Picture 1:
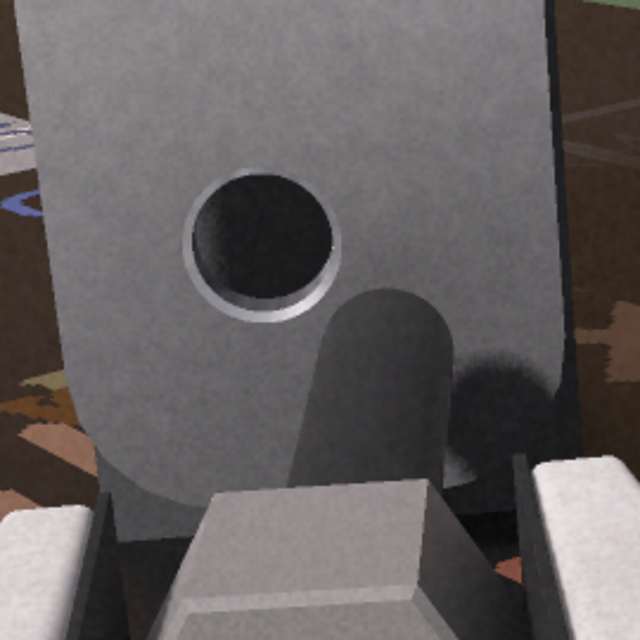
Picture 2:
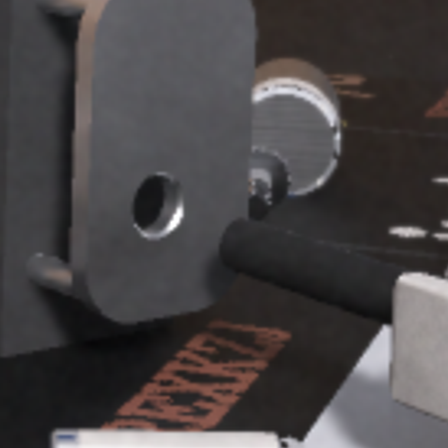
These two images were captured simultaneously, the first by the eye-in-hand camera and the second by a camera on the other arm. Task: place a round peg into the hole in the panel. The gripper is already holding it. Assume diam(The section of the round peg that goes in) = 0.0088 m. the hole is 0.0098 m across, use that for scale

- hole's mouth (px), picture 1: [262, 245]
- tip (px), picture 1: [387, 352]
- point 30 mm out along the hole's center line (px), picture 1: [237, 373]
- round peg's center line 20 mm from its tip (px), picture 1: [370, 454]
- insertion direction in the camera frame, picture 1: [0.02, -0.38, 0.92]
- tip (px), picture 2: [240, 244]
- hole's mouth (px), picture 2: [158, 205]
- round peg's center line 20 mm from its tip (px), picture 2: [326, 273]
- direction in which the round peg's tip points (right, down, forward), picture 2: [-0.57, -0.10, 0.82]
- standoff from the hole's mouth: 11 mm
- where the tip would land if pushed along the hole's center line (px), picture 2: [194, 230]
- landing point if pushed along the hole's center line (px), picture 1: [387, 307]

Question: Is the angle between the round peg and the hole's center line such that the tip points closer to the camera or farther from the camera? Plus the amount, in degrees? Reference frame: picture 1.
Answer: 1° closer

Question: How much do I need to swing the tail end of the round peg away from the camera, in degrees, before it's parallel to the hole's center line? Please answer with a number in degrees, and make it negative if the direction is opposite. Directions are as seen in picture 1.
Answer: -1

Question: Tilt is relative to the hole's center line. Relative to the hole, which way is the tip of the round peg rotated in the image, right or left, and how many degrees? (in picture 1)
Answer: Right, 2 degrees

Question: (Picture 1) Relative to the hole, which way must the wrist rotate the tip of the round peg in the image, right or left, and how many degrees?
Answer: Left, 2 degrees

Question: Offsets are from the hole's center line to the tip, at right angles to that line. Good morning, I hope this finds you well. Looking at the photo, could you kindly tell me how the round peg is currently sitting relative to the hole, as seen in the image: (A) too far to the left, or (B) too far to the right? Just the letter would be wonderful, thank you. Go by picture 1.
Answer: B

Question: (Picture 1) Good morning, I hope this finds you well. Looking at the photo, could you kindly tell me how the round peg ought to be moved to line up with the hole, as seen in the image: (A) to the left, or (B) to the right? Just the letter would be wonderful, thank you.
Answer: A

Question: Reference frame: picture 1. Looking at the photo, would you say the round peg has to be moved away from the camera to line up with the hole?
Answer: No

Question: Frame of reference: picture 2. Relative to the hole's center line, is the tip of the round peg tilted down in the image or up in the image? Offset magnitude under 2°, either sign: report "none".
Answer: none

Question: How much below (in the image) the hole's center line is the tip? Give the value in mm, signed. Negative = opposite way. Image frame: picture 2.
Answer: 2

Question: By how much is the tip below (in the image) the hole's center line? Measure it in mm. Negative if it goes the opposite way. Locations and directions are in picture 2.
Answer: 2
